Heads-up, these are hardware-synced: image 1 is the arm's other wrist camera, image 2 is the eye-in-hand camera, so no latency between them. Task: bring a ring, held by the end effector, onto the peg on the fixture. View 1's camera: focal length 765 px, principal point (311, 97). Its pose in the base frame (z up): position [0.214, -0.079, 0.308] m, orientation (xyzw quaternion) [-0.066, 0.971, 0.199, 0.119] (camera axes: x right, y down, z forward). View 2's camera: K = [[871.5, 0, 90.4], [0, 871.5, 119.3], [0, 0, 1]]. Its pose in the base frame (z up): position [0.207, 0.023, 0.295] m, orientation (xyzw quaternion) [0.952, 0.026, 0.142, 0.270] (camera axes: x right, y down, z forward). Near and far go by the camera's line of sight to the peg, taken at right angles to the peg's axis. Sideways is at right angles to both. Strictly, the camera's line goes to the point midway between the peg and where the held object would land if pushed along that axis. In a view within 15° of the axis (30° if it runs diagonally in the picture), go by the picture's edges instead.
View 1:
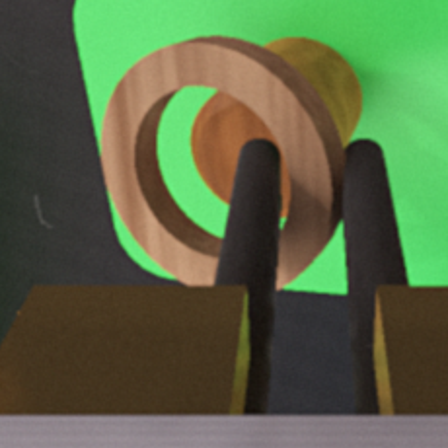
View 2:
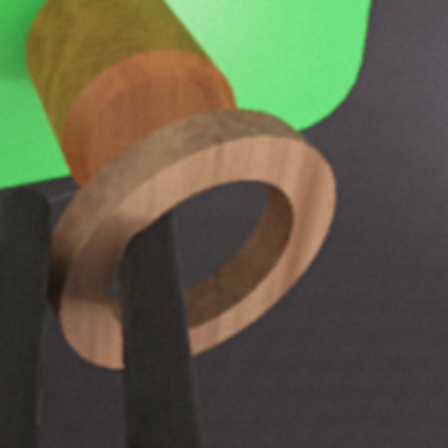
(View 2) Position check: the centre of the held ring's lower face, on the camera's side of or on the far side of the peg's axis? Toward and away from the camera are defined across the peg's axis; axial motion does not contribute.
far side

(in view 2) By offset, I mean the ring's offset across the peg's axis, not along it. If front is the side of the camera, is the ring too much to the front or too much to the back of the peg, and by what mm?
Too much to the back, 4.1 mm.

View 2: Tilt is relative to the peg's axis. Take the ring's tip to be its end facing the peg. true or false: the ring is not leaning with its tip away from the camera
true

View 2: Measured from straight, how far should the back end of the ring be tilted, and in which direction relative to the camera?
10°, toward the camera
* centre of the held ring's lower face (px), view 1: (229, 161)
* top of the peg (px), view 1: (254, 160)
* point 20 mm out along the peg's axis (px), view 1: (198, 237)
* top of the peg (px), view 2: (157, 141)
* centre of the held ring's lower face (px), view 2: (180, 229)
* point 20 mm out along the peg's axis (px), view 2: (224, 256)
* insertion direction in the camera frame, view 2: [-0.26, -0.52, 0.81]
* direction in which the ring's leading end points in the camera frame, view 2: [-0.41, -0.58, 0.70]
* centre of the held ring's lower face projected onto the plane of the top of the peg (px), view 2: (151, 175)
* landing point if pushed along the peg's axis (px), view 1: (255, 128)
